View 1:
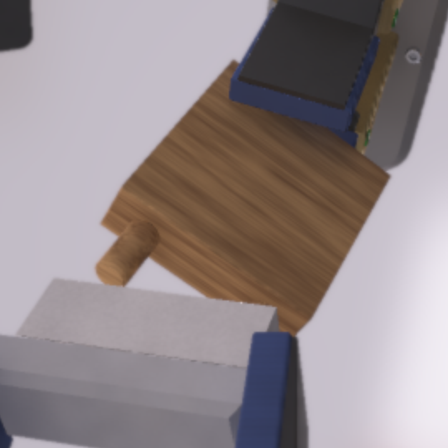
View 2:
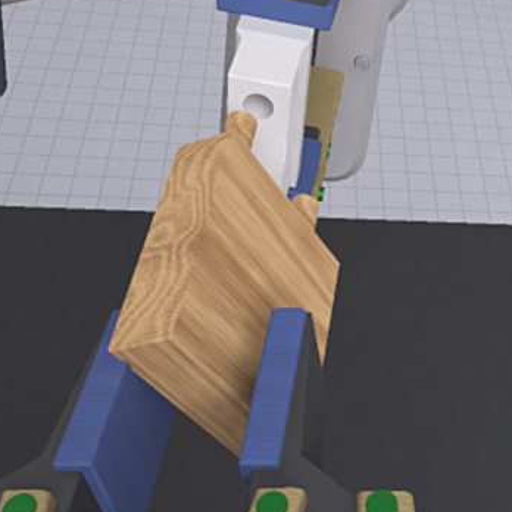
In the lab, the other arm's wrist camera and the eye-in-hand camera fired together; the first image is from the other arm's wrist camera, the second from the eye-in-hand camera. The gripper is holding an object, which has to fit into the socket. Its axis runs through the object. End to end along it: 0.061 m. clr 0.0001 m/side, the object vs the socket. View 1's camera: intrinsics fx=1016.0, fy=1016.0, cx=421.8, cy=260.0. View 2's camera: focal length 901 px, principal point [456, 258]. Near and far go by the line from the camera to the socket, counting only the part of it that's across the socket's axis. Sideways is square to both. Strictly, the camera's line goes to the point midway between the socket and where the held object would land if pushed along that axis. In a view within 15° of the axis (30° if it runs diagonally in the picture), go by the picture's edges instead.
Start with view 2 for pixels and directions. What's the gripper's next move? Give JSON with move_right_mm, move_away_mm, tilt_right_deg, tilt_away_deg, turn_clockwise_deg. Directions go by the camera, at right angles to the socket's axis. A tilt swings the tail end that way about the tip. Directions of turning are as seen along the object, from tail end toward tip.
{"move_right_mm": -4.6, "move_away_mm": 3.2, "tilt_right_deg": -1, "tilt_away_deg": -6, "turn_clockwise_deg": 34}
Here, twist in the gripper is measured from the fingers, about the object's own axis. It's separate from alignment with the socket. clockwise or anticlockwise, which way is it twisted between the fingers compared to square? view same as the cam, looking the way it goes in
anticlockwise
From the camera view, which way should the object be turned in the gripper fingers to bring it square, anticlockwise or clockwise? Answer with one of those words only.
clockwise
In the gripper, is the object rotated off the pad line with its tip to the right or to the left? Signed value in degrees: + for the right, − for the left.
2
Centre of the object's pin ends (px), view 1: [171, 319]
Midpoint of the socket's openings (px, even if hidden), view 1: [170, 318]
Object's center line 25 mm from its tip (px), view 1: [231, 233]
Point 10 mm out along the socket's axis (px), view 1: [191, 279]
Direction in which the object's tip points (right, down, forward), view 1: [-0.29, 0.63, -0.72]
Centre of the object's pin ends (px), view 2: [275, 163]
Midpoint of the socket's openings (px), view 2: [255, 154]
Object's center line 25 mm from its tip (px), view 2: [254, 251]
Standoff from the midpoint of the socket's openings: 4.5 mm
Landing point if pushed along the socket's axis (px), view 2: [279, 150]
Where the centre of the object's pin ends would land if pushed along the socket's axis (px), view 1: [162, 336]
